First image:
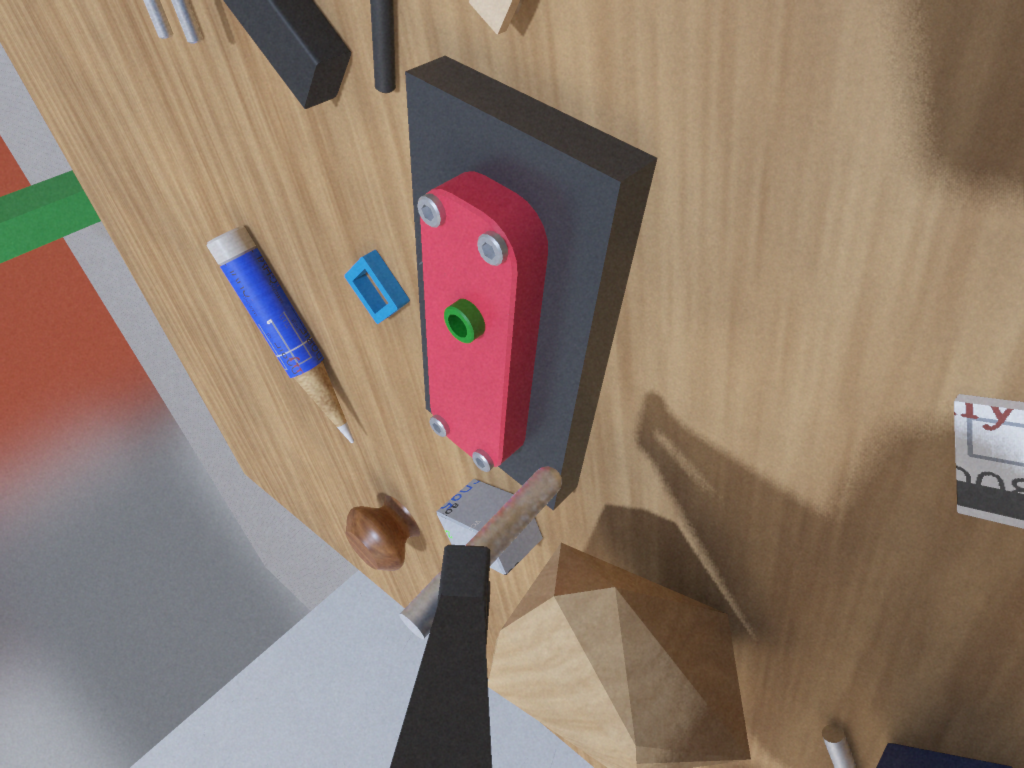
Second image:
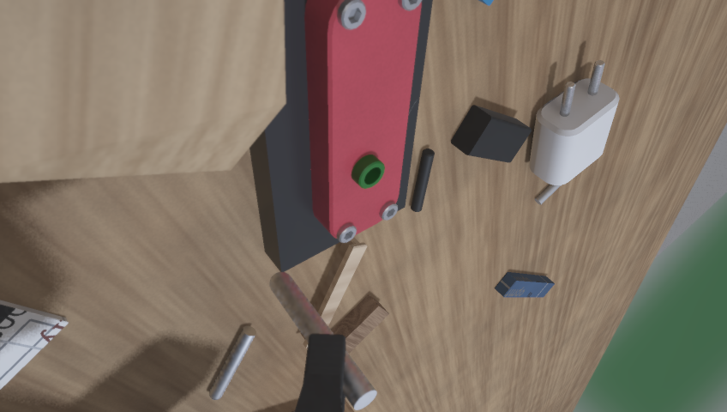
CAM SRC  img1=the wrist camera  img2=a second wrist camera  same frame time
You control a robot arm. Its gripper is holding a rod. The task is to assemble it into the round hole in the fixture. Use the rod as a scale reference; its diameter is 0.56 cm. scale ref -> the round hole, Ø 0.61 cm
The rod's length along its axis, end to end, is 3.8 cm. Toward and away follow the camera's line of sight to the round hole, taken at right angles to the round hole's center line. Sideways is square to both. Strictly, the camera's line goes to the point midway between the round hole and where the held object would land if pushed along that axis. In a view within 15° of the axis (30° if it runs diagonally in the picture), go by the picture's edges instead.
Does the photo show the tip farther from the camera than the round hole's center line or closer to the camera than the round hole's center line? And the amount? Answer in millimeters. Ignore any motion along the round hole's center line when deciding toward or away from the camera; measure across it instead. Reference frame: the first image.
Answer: closer, 19.8 mm

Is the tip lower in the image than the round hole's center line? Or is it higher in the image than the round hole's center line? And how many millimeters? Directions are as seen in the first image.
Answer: lower, 36.3 mm

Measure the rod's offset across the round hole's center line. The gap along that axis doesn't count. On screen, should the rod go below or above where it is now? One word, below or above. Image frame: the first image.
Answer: above

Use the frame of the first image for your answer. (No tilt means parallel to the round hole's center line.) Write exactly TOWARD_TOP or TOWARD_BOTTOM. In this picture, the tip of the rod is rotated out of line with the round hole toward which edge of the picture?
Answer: TOWARD_TOP
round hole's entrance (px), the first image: (457, 326)
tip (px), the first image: (555, 472)
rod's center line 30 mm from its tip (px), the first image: (447, 588)
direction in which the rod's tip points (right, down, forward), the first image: [0.64, -0.59, 0.50]
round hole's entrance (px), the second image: (372, 175)
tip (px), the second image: (275, 276)
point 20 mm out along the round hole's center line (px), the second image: (417, 216)
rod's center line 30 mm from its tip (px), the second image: (342, 368)
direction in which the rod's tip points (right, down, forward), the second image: [-0.57, -0.57, 0.59]
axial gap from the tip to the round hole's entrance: 14.9 mm
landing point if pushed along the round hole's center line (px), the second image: (246, 238)
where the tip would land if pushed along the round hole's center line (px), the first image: (602, 427)
